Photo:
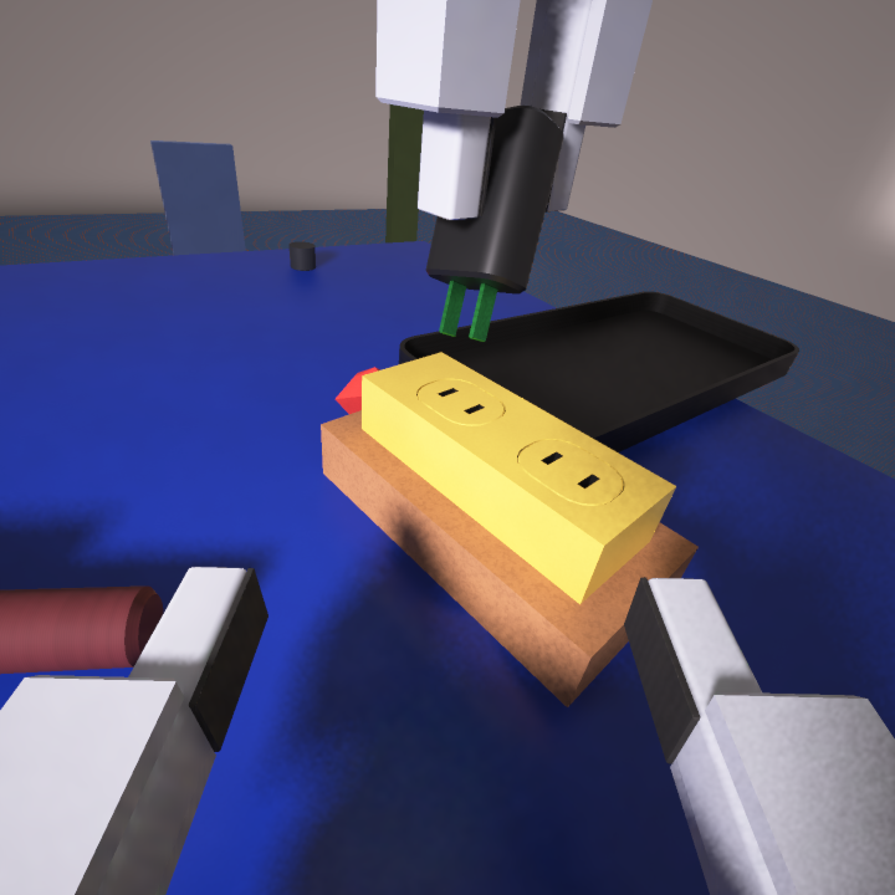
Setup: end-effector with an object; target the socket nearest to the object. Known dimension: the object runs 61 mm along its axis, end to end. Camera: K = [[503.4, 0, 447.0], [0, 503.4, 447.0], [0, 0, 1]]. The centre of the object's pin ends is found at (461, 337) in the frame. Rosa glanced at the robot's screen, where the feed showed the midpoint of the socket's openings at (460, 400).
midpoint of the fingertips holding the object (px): (497, 209)
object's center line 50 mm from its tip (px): (500, 167)
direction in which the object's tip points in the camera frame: [-0.22, 0.96, 0.16]
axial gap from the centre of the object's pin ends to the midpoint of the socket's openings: 21.1 mm
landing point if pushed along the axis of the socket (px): (454, 396)

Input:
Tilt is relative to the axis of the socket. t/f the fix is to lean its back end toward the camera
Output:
true

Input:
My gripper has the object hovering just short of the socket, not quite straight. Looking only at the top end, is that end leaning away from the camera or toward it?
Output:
Away from the camera.

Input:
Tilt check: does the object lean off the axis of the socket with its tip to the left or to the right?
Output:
left

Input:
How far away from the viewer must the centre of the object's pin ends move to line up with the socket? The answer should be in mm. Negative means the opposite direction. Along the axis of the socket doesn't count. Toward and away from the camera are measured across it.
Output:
-2.1

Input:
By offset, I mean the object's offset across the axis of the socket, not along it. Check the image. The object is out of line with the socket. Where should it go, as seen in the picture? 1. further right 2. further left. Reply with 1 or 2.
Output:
1

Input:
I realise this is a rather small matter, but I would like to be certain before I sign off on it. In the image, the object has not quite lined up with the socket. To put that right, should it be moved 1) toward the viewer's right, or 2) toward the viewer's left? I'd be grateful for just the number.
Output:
1
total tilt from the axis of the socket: 27°
